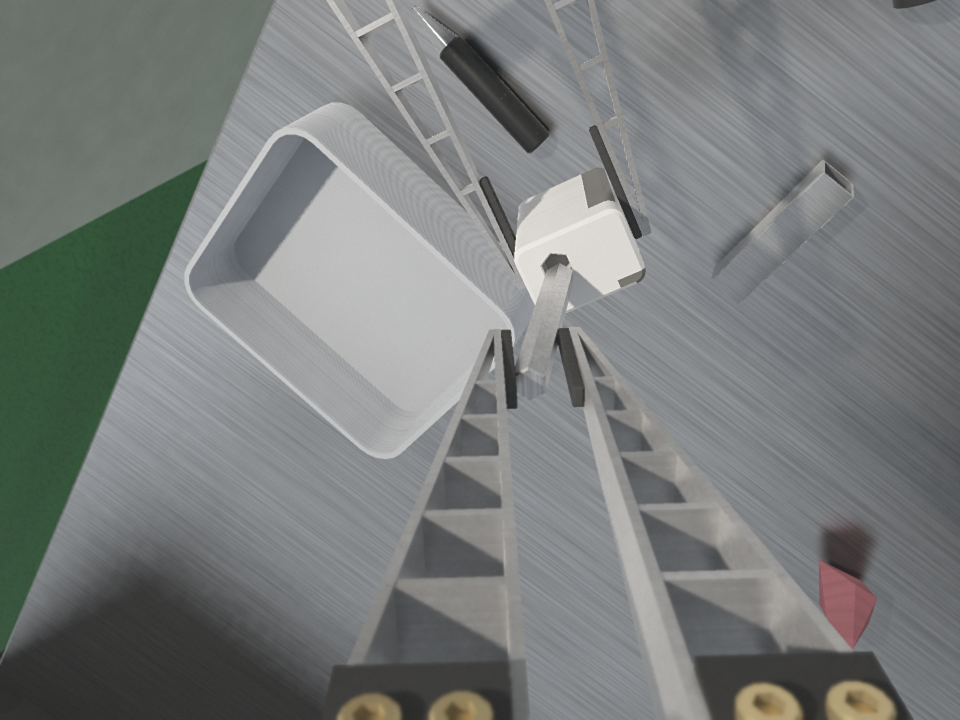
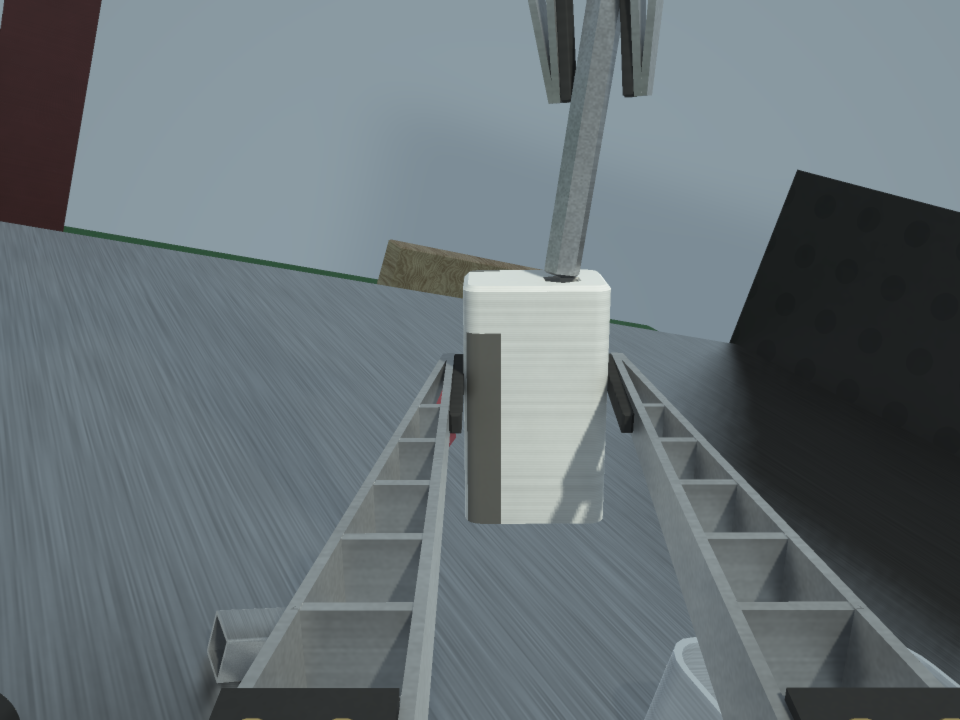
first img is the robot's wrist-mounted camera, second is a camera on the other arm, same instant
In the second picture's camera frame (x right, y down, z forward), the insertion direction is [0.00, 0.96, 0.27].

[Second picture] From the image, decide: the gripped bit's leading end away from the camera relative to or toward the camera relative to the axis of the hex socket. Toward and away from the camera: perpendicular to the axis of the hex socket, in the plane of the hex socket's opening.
away
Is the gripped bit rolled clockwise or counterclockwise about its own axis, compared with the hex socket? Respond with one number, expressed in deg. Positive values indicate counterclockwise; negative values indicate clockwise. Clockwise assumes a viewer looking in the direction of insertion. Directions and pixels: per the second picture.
-22
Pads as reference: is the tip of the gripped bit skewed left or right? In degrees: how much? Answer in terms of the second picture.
left, 11°
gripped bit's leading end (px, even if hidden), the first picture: (560, 276)
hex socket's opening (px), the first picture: (557, 267)
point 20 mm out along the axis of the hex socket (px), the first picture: (558, 294)
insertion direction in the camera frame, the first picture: [0.06, -0.41, 0.91]
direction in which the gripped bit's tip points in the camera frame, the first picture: [0.19, -0.45, 0.87]
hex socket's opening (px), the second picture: (561, 279)
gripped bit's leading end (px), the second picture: (561, 274)
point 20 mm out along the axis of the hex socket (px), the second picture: (563, 178)
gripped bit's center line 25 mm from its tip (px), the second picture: (581, 149)
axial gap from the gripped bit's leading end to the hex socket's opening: 1 mm
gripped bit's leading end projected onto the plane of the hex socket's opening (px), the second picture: (561, 277)
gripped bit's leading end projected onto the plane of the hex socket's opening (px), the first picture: (560, 275)
